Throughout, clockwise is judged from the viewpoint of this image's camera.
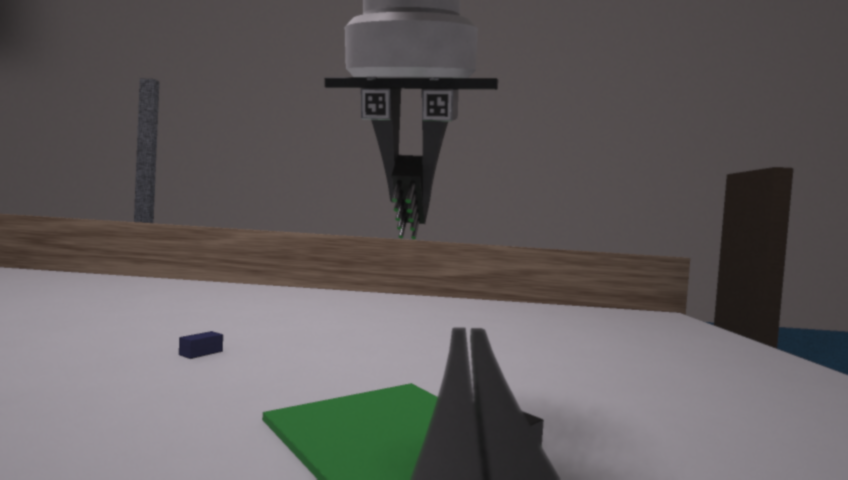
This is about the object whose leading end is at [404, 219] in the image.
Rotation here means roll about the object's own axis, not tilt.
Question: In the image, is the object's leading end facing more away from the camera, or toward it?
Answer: Toward
